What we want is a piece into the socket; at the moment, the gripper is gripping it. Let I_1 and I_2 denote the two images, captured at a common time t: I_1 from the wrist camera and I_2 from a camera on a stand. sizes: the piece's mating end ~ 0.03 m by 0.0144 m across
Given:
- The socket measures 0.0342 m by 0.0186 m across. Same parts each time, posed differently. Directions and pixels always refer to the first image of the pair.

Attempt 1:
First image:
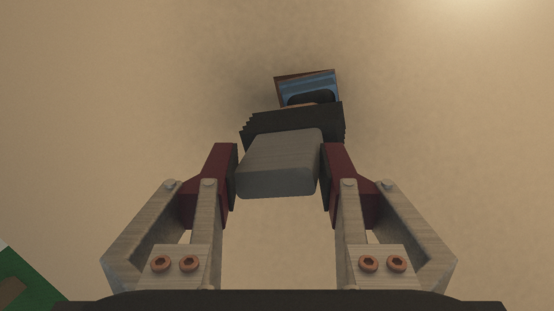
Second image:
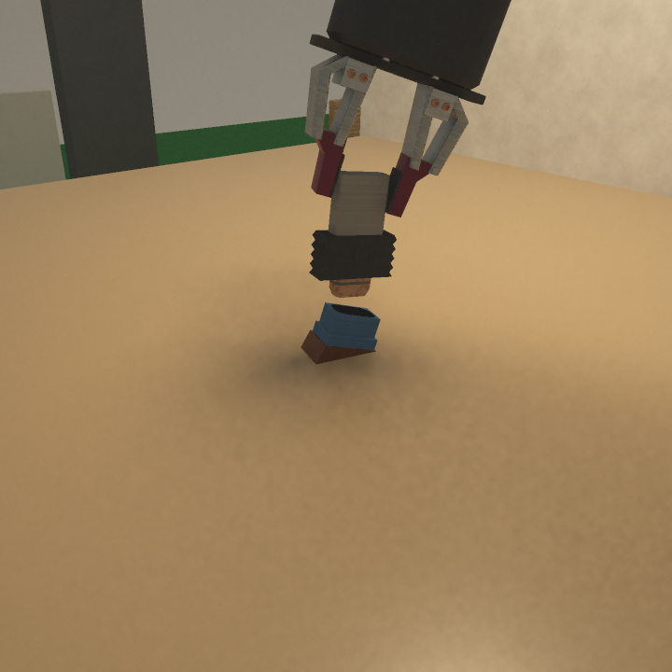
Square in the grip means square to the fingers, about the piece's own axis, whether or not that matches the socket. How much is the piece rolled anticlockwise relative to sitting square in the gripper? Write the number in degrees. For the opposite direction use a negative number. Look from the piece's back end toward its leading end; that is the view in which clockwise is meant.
+13
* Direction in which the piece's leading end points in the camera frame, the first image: [0.21, -0.49, 0.85]

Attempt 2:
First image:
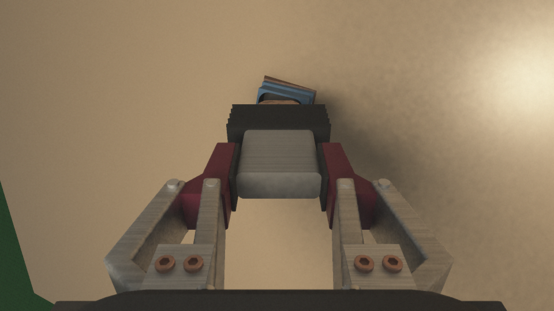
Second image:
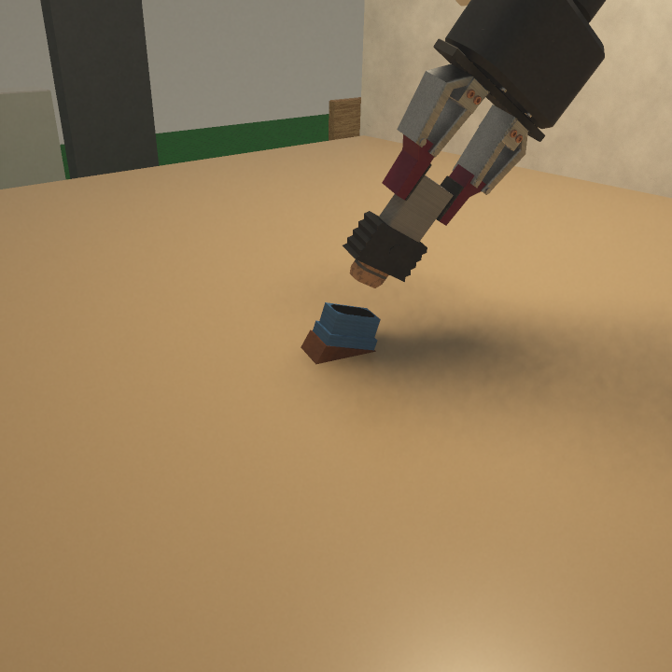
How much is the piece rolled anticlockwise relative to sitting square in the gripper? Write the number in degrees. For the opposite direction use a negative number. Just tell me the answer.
0
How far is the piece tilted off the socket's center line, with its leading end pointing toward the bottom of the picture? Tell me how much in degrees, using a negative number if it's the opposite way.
-11
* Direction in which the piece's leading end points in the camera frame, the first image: [0.00, -0.53, 0.85]

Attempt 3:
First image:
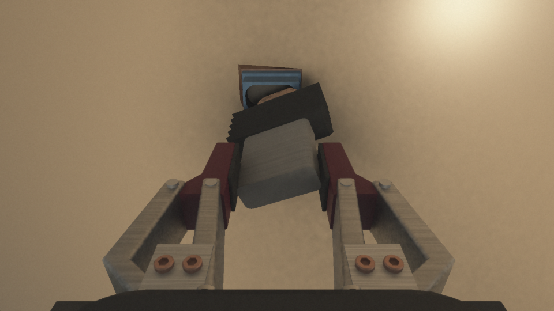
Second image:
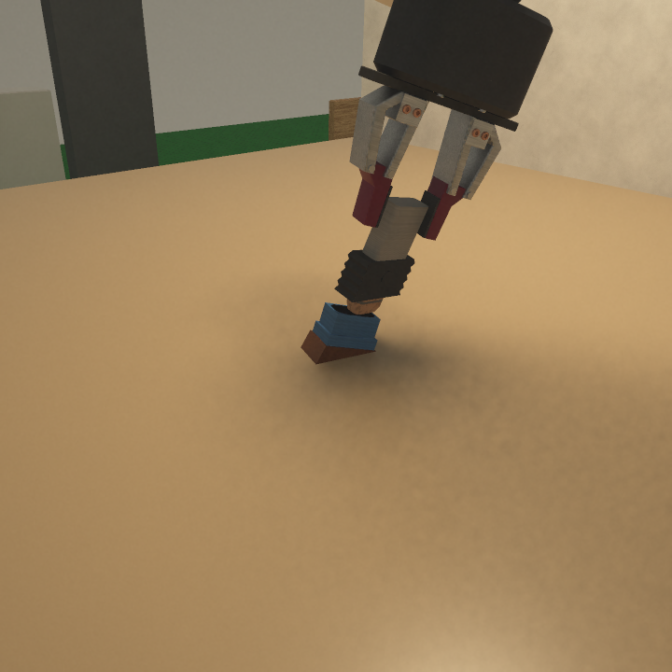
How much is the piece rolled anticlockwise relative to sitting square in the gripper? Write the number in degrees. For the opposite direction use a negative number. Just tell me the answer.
+22
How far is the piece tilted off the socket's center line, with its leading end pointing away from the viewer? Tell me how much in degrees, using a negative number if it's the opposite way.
-10
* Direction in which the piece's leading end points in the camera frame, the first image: [0.01, -0.61, 0.80]
